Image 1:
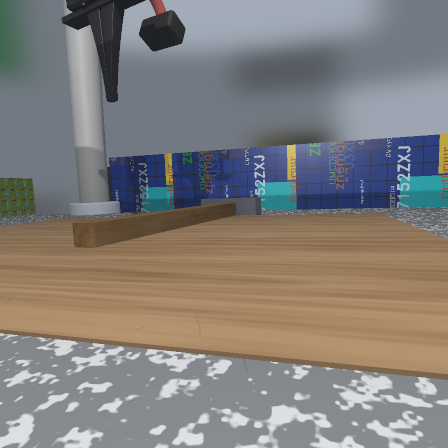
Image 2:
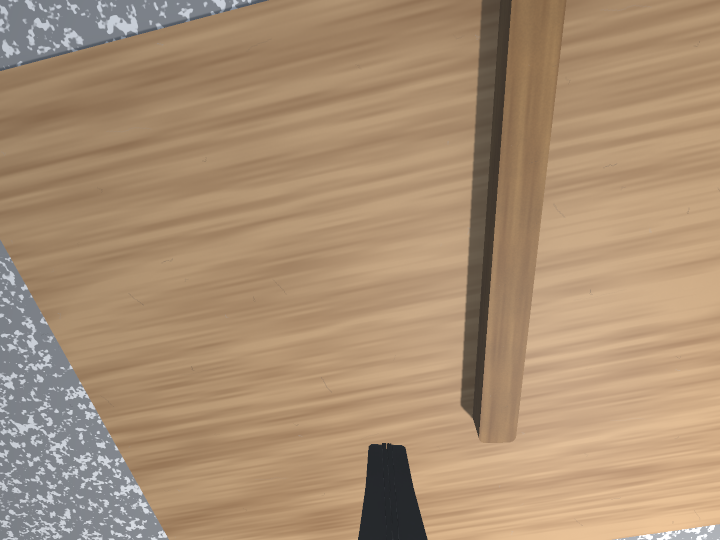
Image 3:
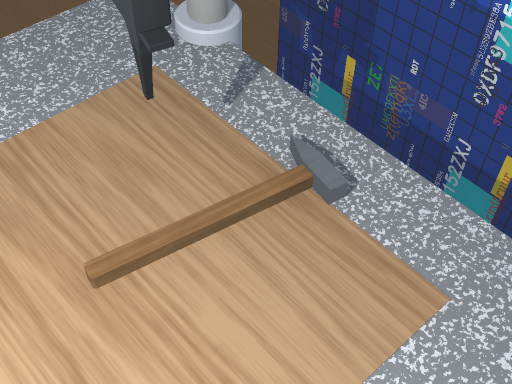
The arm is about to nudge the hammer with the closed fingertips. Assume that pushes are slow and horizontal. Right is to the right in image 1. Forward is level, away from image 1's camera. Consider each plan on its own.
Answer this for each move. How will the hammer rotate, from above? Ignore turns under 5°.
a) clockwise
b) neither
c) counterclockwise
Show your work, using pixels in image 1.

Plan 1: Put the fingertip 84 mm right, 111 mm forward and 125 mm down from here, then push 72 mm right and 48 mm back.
Center of mass: (227, 207)
Path: (206, 212) to (261, 212)
Looking along the push, its line passes 3 mm left of the center of mass.
The fingertip meets that side 82° from head-on, so it slides along it, and the force ends up left of the center of mass.
That turns it clockwise.
Answer: a

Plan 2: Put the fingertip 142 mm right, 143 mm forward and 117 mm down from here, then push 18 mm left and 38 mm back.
Center of mass: (227, 207)
Path: (245, 203) to (234, 205)
The line of the push goes through the center of mass.
That leaves almost no lever to turn it.
Answer: b

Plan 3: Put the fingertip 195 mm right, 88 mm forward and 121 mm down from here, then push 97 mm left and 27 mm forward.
Center of mass: (227, 207)
Path: (287, 207) to (215, 208)
Looking along the push, its line passes 22 mm right of the center of mass.
Pushing on the right turns it counterclockwise.
Answer: c

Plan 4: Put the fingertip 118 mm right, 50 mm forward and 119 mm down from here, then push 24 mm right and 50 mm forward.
Center of mass: (227, 207)
Path: (230, 210) to (247, 206)
Looking along the push, its line passes 19 mm right of the center of mass.
Pushing on the right turns it counterclockwise.
Answer: c

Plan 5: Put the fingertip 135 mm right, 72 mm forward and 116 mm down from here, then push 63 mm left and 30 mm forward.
Center of mass: (227, 207)
Path: (242, 206) to (196, 206)
Looking along the push, its line passes 5 mm left of the center of mass.
Pushing on the left turns it clockwise.
Answer: a

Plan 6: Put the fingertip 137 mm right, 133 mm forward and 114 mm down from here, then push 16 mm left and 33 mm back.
Center of mass: (227, 207)
Path: (242, 202) to (232, 203)
The line of the push goes through the center of mass.
That leaves almost no lever to turn it.
Answer: b

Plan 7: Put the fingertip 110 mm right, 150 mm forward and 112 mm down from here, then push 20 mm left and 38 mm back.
Center of mass: (227, 207)
Path: (223, 200) to (209, 202)
Looking along the push, its line passes 34 mm right of the center of mass.
Pushing on the right turns it counterclockwise.
Answer: c

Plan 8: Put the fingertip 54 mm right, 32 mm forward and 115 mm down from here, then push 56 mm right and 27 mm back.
Center of mass: (227, 207)
Path: (175, 209) to (223, 208)
Looking along the push, its line passes 76 mm right of the center of mass.
Pushing on the right turns it counterclockwise.
Answer: c
